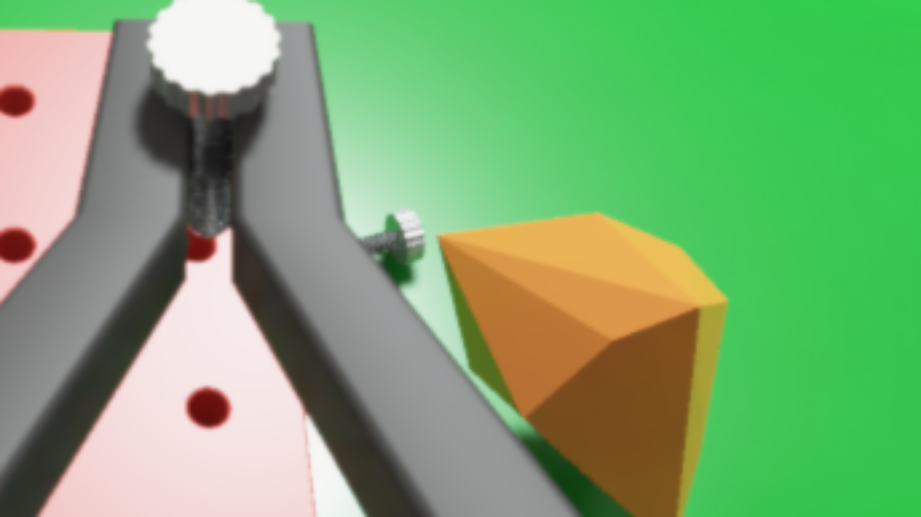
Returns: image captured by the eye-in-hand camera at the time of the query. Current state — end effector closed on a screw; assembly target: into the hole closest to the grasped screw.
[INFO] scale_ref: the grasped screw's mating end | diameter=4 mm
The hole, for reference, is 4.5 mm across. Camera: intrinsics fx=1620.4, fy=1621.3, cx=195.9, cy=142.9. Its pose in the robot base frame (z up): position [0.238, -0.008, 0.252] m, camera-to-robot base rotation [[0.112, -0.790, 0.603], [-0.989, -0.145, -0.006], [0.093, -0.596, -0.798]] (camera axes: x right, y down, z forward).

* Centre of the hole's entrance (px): x=208, y=407
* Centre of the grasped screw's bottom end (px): x=209, y=220
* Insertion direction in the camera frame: [-0.09, 0.60, 0.80]
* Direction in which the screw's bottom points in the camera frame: [-0.01, 0.58, 0.81]
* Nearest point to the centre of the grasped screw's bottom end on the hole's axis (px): x=254, y=190
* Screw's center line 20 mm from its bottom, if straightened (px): x=236, y=72
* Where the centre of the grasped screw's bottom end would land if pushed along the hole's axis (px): x=171, y=434

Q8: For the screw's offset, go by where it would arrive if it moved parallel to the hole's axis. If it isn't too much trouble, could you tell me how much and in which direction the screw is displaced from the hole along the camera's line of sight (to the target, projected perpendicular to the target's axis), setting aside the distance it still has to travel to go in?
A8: 4 mm toward the camera

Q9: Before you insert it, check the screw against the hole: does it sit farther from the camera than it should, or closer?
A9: Closer

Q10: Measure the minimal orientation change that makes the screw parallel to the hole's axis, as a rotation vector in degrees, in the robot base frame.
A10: [5, 2, 0]

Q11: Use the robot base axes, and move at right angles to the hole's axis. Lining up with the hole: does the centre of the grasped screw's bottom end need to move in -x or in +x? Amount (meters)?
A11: +x, 0.004 m

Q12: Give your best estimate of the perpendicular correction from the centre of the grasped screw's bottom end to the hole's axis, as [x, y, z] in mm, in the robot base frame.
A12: [3.7, -3.5, 0.0]

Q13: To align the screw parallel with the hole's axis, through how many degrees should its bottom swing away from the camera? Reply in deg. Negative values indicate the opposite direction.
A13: -2

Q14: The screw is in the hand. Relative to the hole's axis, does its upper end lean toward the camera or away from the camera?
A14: Toward
